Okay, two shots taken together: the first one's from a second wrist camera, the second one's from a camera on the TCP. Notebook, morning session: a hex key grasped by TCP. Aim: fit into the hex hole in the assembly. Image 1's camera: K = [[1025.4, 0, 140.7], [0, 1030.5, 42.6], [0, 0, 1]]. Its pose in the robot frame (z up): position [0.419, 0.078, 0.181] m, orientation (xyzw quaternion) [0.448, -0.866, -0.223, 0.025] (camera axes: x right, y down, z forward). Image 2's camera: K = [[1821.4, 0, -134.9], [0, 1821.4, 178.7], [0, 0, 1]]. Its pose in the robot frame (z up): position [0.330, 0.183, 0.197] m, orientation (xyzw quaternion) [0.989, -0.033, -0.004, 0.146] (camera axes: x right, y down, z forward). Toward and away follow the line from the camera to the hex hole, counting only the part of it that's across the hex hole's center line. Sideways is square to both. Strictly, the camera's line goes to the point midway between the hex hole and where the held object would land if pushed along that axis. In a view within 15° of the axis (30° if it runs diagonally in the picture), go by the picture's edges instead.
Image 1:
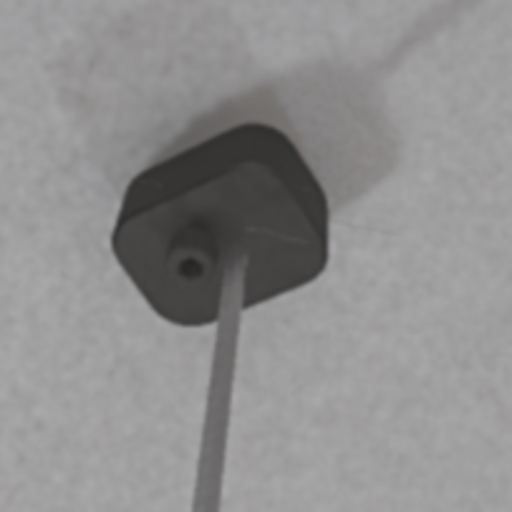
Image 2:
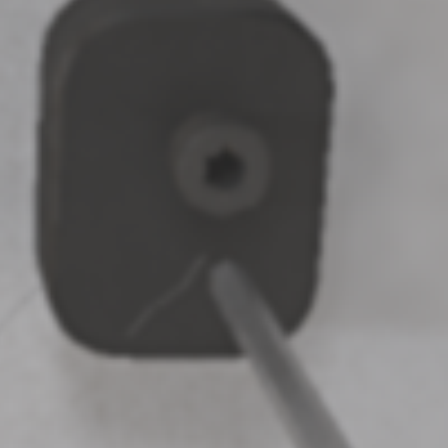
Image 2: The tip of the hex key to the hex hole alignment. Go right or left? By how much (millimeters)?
4 mm right

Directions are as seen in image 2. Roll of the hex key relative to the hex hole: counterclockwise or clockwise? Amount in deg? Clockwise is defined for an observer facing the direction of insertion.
Hard to tell from this view: probably between 4 degrees clockwise and 25 degrees counterclockwise. A closer look or another angle would help.

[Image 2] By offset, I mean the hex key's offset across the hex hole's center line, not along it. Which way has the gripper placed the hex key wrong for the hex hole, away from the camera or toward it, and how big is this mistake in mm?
Away from the camera, 7 mm.

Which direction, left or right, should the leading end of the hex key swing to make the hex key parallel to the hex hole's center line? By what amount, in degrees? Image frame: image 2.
0 degrees
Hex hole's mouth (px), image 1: (189, 269)
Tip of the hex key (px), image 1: (237, 251)
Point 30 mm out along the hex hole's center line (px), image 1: (160, 427)
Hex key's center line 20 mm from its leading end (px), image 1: (225, 350)
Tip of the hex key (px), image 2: (226, 278)
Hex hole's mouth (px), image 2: (226, 171)
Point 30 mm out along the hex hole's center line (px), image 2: (319, 311)
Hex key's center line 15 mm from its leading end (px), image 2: (267, 350)
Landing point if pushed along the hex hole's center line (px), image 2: (223, 271)
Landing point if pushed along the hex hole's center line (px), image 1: (238, 245)
